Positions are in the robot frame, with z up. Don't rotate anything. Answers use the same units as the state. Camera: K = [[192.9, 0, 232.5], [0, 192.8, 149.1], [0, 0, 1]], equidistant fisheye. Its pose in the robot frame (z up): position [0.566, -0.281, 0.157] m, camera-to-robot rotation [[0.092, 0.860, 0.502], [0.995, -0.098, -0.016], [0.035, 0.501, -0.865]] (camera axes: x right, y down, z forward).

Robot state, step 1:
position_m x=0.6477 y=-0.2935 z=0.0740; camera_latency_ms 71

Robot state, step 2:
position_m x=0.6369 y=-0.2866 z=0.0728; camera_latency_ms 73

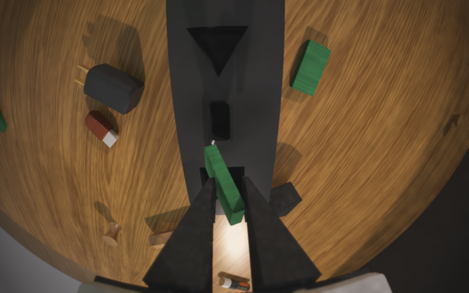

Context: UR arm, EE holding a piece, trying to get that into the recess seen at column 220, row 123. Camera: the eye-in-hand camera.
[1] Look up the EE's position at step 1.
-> x=0.6477 y=-0.2935 z=0.0740

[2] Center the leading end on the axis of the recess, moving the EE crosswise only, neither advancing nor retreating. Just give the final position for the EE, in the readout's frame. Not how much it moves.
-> x=0.6195 y=-0.2782 z=0.0728

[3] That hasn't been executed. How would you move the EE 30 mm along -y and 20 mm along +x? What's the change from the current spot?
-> x=0.0200 y=-0.0300 z=0.0000
